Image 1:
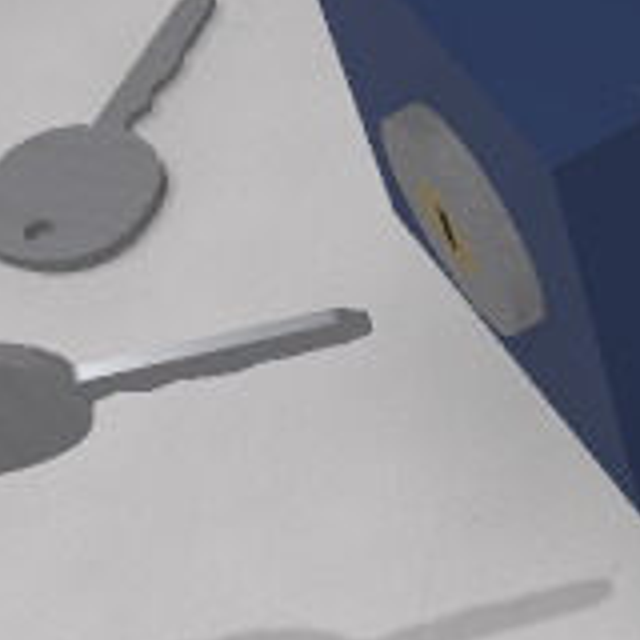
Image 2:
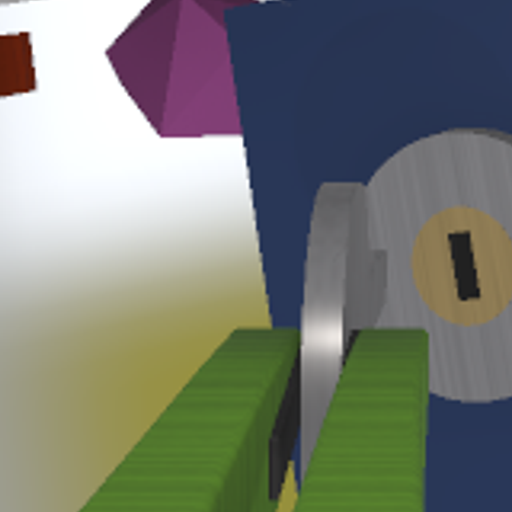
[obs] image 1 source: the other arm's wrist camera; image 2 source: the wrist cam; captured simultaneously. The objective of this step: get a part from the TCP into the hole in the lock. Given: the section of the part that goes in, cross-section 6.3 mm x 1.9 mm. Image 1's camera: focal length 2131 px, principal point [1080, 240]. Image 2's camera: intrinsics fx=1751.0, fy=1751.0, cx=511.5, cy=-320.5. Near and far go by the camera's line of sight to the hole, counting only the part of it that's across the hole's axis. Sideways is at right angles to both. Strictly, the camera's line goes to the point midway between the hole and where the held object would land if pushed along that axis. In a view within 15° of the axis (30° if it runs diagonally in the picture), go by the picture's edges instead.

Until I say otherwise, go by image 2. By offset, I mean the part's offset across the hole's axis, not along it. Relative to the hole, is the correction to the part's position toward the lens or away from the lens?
Toward the lens
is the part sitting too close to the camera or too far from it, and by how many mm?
too far from the camera, 3 mm
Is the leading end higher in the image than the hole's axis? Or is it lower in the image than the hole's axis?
Higher
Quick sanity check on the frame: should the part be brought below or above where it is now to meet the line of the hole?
Below
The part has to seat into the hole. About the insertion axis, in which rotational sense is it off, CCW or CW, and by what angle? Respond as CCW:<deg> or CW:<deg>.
CW:11
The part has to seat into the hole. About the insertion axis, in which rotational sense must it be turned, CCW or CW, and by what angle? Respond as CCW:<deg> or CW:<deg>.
CCW:11
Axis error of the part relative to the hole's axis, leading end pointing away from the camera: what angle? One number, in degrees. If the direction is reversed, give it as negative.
+20
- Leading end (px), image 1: [369, 321]
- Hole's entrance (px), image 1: [447, 229]
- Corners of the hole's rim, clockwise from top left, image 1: [435, 201], [446, 215], [460, 255], [448, 241]
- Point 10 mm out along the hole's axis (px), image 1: [366, 273]
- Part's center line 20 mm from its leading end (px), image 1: [178, 365]
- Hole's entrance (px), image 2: [464, 265]
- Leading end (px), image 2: [378, 264]
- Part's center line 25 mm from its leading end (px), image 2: [356, 309]
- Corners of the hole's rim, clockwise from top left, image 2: [447, 233], [469, 230], [481, 298], [459, 301]
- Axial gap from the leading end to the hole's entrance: 12 mm
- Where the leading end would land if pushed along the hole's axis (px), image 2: [427, 241]
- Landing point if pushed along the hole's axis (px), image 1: [470, 266]
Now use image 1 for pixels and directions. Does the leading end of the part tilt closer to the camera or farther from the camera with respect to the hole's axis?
Closer
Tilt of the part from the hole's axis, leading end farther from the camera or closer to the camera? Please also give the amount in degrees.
13° closer
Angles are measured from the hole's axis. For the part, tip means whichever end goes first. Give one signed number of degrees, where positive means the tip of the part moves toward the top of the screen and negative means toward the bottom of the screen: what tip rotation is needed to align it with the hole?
16
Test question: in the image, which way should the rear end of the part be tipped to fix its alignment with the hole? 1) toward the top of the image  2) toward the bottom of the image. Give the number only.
2
